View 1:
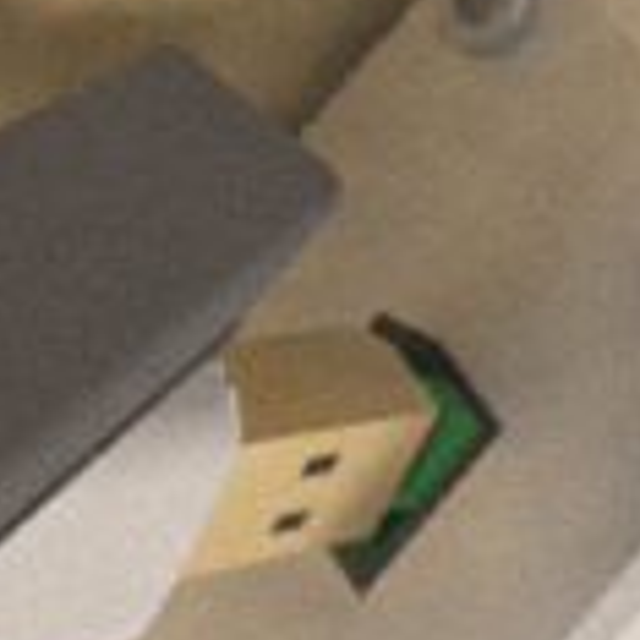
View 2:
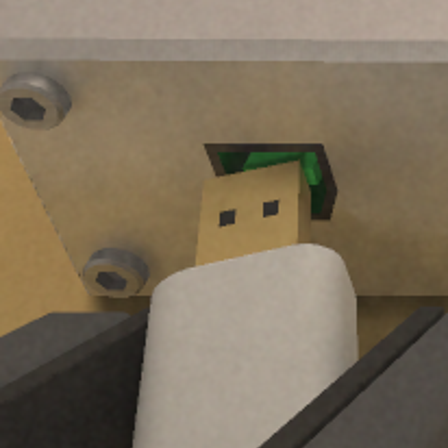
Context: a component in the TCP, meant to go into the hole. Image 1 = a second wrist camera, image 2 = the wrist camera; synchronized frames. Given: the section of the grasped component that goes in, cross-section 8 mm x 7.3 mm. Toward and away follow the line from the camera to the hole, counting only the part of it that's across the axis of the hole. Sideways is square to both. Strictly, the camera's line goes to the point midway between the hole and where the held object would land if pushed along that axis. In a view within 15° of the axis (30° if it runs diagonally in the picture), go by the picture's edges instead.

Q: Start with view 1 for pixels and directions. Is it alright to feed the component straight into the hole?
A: No. Tilt the component's back end 13° toward the top of the picture and 12° to the near side, pivoting on its leading end. Move the component 0.9 mm toward the bottom of the picture. Then push it straight in.
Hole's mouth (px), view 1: (381, 439)
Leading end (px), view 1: (372, 418)
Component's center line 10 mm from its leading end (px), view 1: (186, 451)
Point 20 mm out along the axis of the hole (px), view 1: (67, 407)
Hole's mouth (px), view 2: (277, 183)
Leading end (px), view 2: (262, 195)
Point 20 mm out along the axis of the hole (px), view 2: (186, 361)
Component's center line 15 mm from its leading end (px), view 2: (256, 322)
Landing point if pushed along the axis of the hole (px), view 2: (268, 185)
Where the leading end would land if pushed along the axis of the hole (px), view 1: (390, 420)
